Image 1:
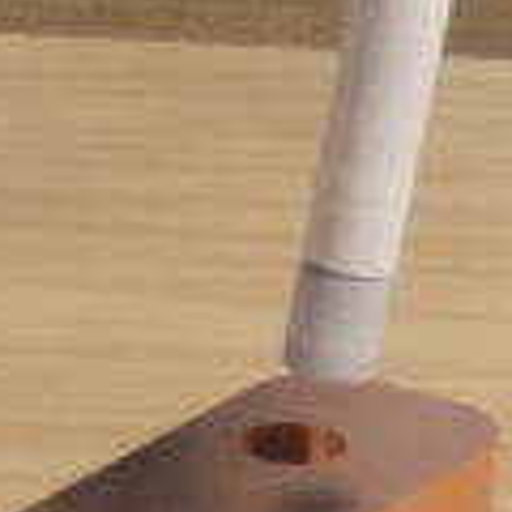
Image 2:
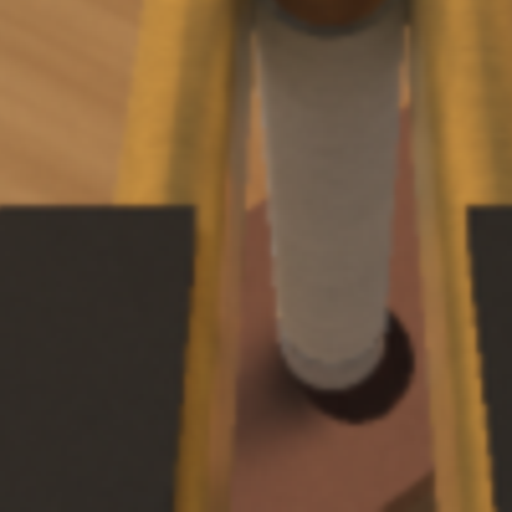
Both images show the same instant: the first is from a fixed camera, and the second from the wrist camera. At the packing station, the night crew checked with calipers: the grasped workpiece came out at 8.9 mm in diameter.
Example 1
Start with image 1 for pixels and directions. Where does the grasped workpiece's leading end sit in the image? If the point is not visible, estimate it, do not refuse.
[324, 376]

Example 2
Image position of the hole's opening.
[291, 443]

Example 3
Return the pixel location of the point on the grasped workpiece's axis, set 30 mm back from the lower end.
[387, 64]

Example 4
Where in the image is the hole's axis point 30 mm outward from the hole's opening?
[306, 135]

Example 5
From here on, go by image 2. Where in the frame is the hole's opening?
[354, 359]

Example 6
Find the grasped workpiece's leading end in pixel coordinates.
[332, 336]

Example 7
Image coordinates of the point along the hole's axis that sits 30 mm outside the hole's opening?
[417, 276]

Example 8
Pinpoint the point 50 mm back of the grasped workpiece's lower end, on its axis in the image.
[330, 175]

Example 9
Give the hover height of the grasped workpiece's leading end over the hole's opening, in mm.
6.6 mm

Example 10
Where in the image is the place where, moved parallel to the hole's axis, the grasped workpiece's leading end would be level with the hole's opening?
[320, 352]

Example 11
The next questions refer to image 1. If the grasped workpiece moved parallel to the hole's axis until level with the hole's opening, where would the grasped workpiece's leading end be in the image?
[321, 441]

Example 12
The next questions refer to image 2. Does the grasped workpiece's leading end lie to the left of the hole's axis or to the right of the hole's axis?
Left

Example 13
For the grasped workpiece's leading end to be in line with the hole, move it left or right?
Right

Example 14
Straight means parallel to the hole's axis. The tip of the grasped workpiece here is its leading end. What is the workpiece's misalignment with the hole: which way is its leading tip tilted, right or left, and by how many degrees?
Right, 9 degrees

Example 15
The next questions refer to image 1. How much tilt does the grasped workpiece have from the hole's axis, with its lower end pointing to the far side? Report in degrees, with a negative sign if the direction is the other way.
-4

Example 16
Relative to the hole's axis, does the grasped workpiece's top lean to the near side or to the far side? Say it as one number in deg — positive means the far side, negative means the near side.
4
